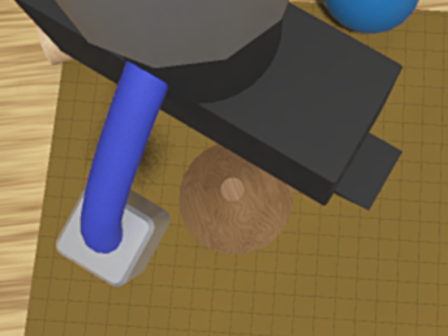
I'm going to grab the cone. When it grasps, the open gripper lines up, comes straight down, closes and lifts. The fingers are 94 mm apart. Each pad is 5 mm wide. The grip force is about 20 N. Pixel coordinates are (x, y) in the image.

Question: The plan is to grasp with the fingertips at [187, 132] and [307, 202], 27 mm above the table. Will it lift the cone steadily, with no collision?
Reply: No.
